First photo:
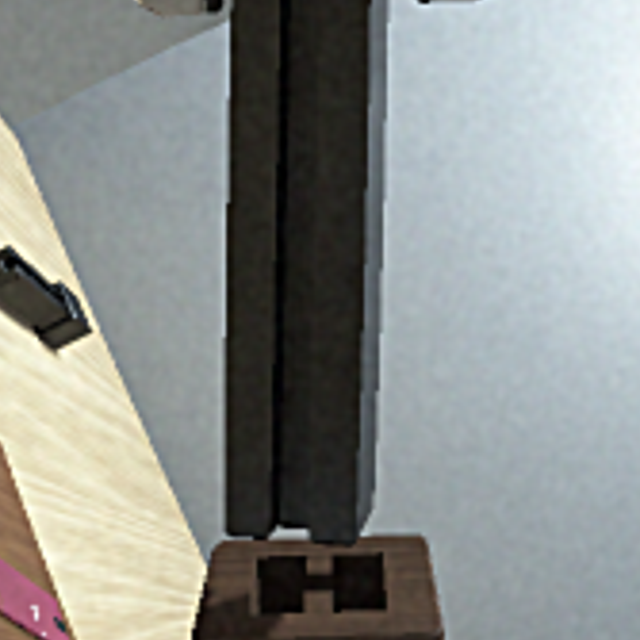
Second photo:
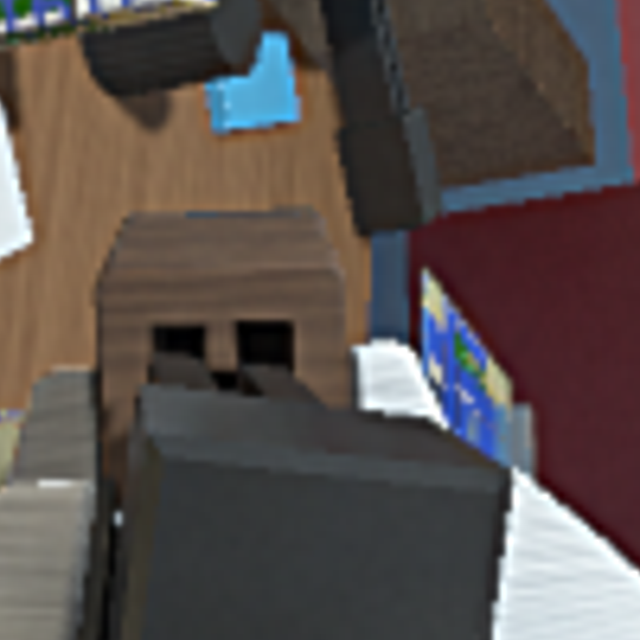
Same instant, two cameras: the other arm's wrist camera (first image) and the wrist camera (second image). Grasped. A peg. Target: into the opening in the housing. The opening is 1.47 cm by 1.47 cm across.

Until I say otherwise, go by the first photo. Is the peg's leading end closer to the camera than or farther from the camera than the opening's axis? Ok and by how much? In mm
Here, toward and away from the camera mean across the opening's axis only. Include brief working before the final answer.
The first photo: tip at [301, 526], opening at [318, 582]
The second photo: tip at [209, 427], opening at [223, 391]
Let g be the gap along the axis, d the offset away from the first photo's camera, and s the offset to the right in the first photo
s ≈ -1.5 mm
In the first photo it looks 6.0 mm out along the axis: 0.9 g + 0.43 d = 6.0
In the second photo it looks 3.6 mm out along the axis: 0.21 g - 0.97 d - 0.09 s = 3.6
Solving: g = 7.6 mm, d = -1.9 mm
Answer: 1.9 mm closer
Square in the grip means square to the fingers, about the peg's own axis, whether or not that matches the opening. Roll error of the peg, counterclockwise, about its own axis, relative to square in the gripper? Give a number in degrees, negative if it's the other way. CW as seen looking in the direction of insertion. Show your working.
Across its tip, its midline runs from [246, 521] to [358, 530]
Square in the fingers, that would run from [244, 524] to [359, 527]
So it's rolled about 9° clockwise
Answer: -9
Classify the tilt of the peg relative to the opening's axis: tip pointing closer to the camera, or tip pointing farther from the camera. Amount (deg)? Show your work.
If it were straight, the peg would be seen about 67° from end-on
It's seen about 74° from end-on
Its rear end leans 74 - 67 = 7° farther from the camera, so its tip points closer to the camera
Answer: 7 deg closer
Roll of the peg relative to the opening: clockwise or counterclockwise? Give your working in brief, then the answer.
Across its tip, its midline runs from [246, 521] to [358, 530]
Matched to the opening, that would run from [244, 524] to [359, 527]
So it's rolled about 9° clockwise
Answer: Clockwise
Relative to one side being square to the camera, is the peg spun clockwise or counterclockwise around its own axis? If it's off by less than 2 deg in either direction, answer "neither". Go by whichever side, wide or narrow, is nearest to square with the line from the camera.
Clockwise
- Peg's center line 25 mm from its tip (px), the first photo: [307, 289]
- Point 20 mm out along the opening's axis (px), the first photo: [309, 408]
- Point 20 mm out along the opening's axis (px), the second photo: [222, 437]
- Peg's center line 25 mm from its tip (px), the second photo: [226, 461]
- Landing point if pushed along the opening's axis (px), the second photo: [210, 410]
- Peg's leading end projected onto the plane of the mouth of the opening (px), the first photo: [305, 590]
